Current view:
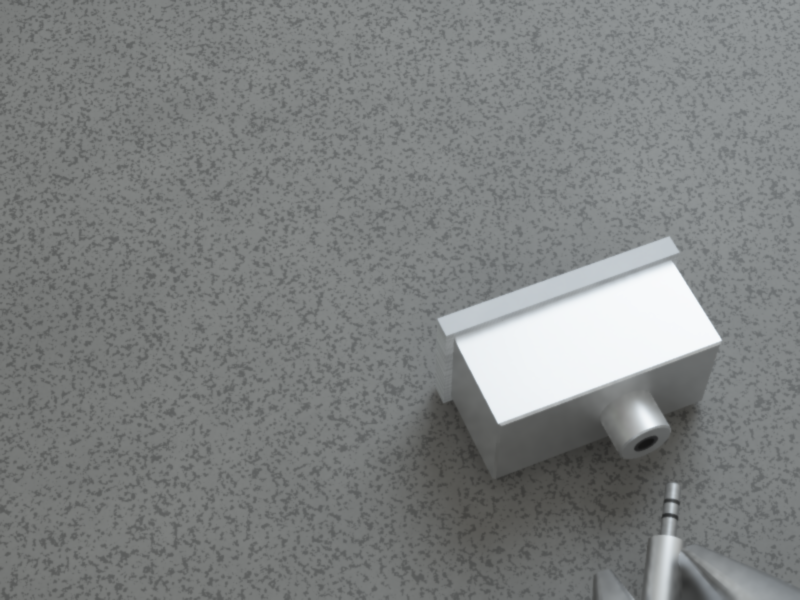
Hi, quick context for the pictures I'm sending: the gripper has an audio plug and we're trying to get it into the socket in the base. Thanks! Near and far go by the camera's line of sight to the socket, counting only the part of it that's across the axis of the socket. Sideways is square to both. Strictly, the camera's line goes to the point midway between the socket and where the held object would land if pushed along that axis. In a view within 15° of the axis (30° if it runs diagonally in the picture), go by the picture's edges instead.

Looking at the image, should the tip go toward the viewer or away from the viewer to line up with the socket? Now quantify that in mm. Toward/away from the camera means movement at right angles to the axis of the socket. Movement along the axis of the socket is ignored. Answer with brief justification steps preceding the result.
Tip at [673, 484], socket at [646, 443]
Gap along the axis ≈ 12.3 mm
Pushed straight in, it lands at [647, 438]
Its miss has a component of 3.4 px toward the viewer
Scale that way ≈ 1.68 px/mm
Offset = 3.4 / 1.68 = 2.0 mm
Answer: Away, 2.0 mm
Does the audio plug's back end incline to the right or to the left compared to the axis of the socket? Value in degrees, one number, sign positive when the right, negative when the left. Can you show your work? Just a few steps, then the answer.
Tip at [673, 484]
20 mm back along its center line: [664, 569]
If it were straight, that would be at [718, 562]
The difference has a component of 50.2 px to the left
At about 4.71 px/mm, that's 50.2 / 4.71 = 10.7 mm
Its back end leans asin(10.7 / 20) = 32° that way, so its tip points to the right
Answer: -32
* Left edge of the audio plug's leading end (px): [668, 484]
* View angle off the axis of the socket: 68°
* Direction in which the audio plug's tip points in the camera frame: [0.19, -0.85, 0.50]
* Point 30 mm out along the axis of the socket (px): [711, 557]
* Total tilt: 34°
